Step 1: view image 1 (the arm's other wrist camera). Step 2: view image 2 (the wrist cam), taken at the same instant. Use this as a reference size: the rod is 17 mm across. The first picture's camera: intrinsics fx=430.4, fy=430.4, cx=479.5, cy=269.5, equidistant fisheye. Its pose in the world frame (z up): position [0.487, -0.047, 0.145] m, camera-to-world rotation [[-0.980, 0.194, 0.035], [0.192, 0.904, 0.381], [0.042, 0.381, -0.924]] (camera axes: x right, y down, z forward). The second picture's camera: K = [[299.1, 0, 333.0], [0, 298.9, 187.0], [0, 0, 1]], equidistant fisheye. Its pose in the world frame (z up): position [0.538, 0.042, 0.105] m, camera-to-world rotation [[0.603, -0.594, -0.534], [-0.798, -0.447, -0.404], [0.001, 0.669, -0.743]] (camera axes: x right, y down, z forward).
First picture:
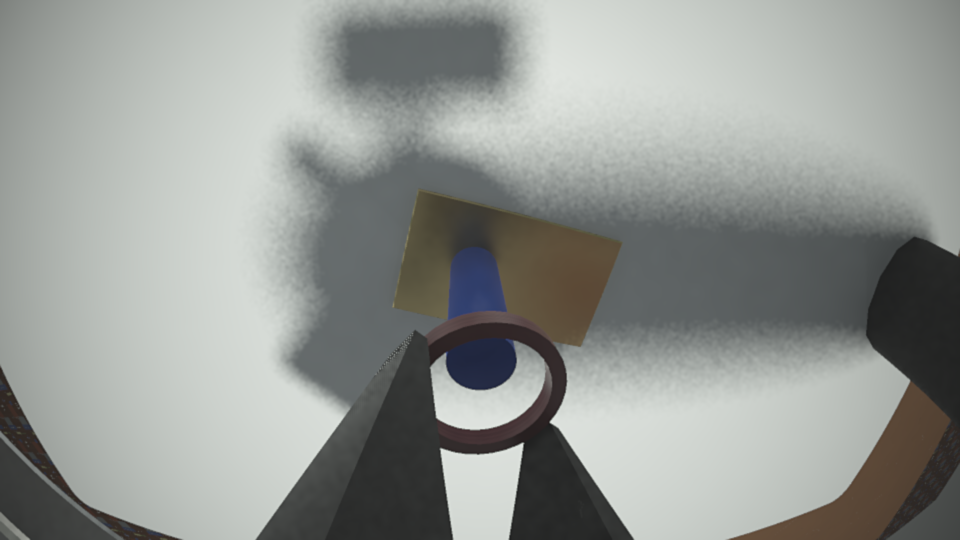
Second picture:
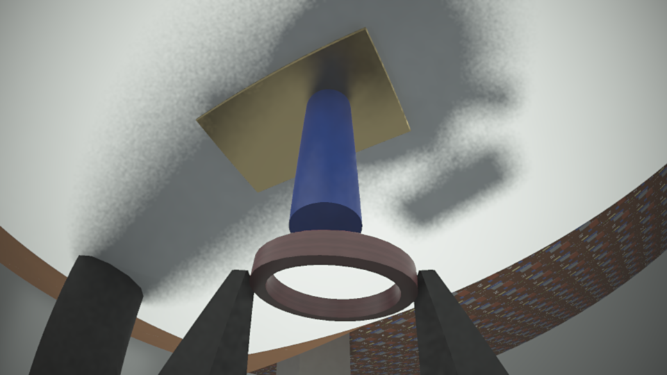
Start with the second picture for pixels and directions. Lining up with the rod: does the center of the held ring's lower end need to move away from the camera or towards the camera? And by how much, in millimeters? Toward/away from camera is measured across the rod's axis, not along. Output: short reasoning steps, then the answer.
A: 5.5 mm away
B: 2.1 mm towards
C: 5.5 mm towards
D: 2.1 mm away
The second picture: leading end at [334, 275], rod at [325, 228]
The first picture: leading end at [483, 381], rod at [481, 362]
Let g be the gap along the axis, d the offset away from the second picture's camera, and s the offset to the right in the second picture
s ≈ 2.0 mm
In the second picture it looks 9.9 mm out along the axis: 0.76 g + 0.64 d - 0.01 s = 9.9
In the first picture it looks 4.1 mm out along the axis: 0.57 g - 0.57 d - 0.59 s = 4.1
Solving: g = 11.3 mm, d = 2.1 mm
=> B

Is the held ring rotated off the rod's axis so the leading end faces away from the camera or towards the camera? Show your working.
Leading end at [334, 275]
10 mm back along its center line: [331, 319]
If it were straight, that would be at [334, 318]
The difference has a component of 1.7 px away from the camera
At about 1.94 px/mm, that's 1.7 / 1.94 = 0.9 mm
Its rear end leans asin(0.9 / 10) = 5° that way, so its leading end points towards the camera
=> Towards

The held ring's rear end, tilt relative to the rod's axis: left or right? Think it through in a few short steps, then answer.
Leading end at [334, 275]
10 mm back along its center line: [331, 319]
If it were straight, that would be at [334, 318]
The difference has a component of 3.6 px left
At about 5.18 px/mm, that's 3.6 / 5.18 = 0.7 mm
Its rear end leans asin(0.7 / 10) = 4° that way, so its leading end points right
=> Left

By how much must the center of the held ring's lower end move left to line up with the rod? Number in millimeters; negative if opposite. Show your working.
Leading end at [334, 275], rod at [325, 228]
Gap along the axis ≈ 11.3 mm
Pushed straight on, it lands at [334, 233]
Its miss has a component of 8.8 px right
Scale that way ≈ 4.32 px/mm
Offset = 8.8 / 4.32 = 2.0 mm
=> +2.0
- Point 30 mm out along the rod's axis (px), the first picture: [488, 455]
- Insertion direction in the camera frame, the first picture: [-0.04, -0.38, 0.92]
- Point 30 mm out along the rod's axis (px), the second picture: [323, 358]
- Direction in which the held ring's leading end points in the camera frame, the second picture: [0.07, -0.73, 0.68]
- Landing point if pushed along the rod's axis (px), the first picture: [480, 352]
